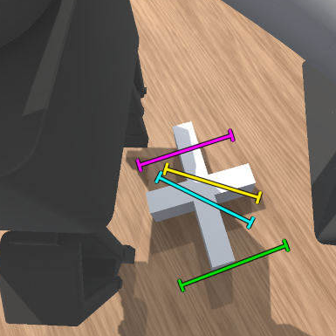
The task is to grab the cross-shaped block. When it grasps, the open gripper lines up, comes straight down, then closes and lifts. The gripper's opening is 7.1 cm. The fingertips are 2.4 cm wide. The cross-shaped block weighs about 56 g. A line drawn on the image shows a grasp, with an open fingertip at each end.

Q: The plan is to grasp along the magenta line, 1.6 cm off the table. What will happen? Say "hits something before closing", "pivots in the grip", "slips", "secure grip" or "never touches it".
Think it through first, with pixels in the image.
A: Open fingertips: (139, 165) and (231, 135)
Way in: clear.
The fingers overlap it by 1.2 cm from their tips.
Width at the pads: 1.4 cm
Once gripped, the pads press on it head-on.
Weight: about 56 g
Center of mass: (201, 193), 3.4 cm horizontally from the middle of where it's gripped
The pads can hold that.
Answer: secure grip
